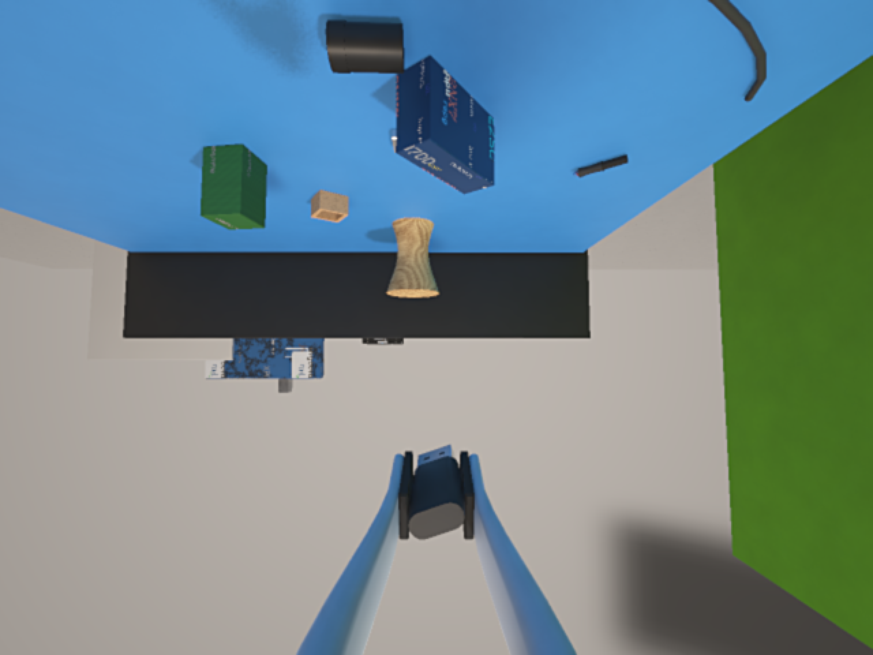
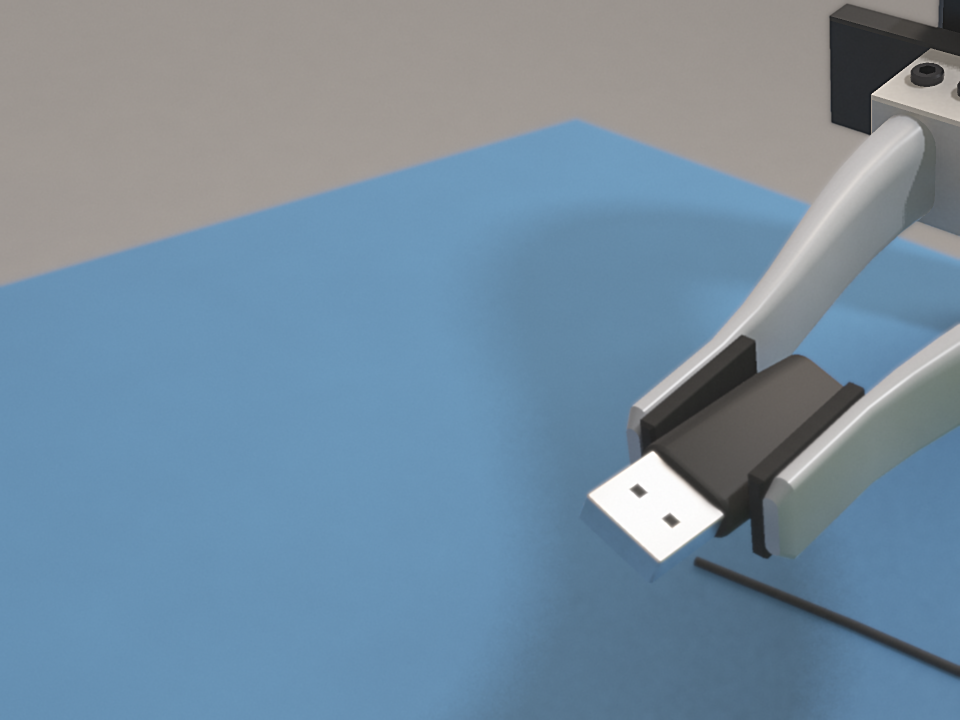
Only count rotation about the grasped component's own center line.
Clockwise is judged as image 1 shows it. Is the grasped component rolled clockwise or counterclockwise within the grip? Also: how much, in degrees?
19° counterclockwise
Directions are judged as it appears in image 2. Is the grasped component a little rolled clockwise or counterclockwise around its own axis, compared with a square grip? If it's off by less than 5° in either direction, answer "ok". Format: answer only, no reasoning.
Clockwise
